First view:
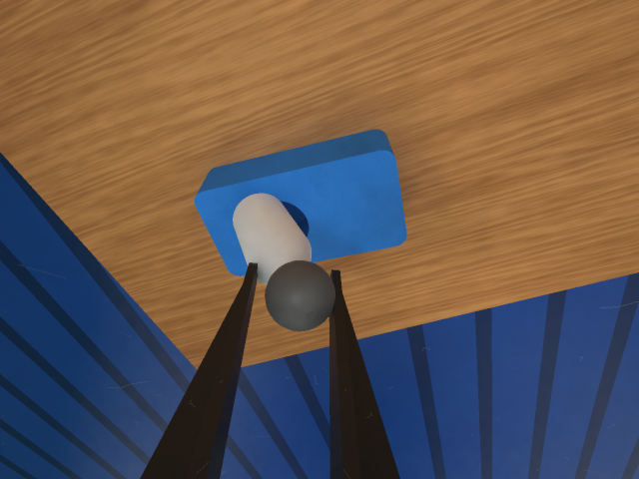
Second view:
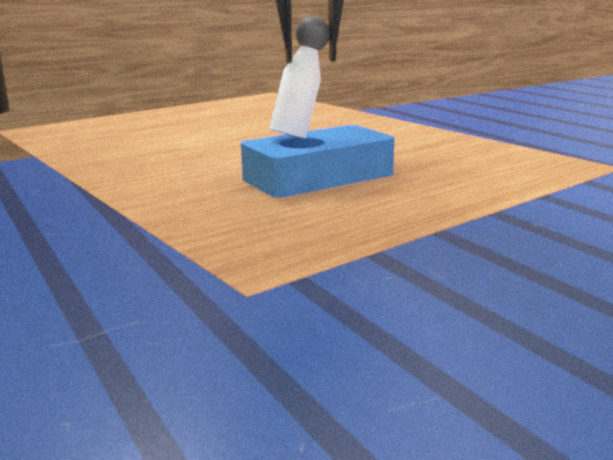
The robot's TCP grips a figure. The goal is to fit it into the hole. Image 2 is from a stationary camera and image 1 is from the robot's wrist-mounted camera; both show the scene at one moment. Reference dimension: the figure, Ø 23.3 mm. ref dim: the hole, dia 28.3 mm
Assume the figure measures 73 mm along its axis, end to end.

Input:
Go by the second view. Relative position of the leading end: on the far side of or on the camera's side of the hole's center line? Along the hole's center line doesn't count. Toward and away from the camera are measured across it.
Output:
Far side
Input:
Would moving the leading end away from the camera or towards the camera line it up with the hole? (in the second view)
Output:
Towards
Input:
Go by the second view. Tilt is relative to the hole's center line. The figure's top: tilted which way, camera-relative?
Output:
Away from the camera.
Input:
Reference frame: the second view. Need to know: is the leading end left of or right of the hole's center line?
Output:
Left
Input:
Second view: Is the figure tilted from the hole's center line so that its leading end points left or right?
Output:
Left
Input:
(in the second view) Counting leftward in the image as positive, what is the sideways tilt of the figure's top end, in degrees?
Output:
-16°
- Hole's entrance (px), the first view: (277, 227)
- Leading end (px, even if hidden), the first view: (259, 218)
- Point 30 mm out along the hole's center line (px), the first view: (270, 270)
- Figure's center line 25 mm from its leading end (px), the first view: (272, 242)
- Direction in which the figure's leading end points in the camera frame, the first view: [-0.32, -0.41, 0.85]
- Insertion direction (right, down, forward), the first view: [0.01, -0.58, 0.81]
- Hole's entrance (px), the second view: (301, 142)
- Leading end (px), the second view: (287, 134)
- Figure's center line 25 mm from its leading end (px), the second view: (297, 94)
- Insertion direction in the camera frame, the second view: [0.02, 0.93, 0.36]
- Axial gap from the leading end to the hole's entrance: 4.2 mm
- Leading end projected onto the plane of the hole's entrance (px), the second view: (287, 141)
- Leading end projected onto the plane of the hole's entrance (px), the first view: (261, 213)
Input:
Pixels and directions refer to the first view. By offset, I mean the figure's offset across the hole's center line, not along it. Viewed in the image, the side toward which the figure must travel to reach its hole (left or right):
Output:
Right
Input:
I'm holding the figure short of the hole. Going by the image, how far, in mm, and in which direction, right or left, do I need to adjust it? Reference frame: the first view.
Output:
8.6 mm, right
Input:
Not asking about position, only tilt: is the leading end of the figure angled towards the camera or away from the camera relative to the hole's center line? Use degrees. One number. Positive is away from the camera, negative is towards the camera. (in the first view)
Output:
14
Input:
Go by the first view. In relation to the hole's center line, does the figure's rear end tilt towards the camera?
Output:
Yes
